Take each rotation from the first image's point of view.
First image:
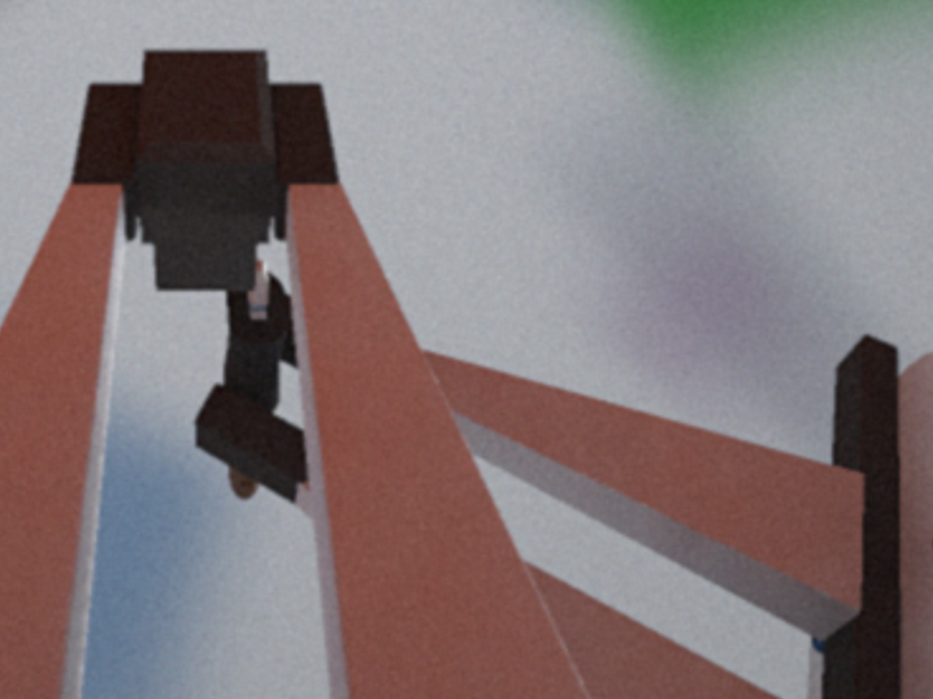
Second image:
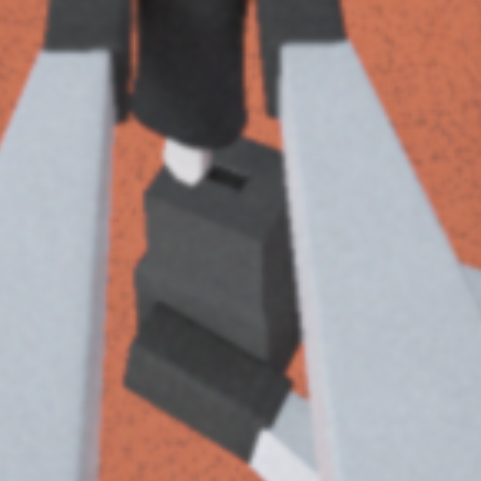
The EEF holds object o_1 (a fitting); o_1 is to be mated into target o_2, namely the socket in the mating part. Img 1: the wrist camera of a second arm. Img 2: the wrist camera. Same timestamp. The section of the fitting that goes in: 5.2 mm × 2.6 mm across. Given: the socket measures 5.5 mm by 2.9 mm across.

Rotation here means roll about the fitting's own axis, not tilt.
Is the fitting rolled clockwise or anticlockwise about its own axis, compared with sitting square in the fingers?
anticlockwise
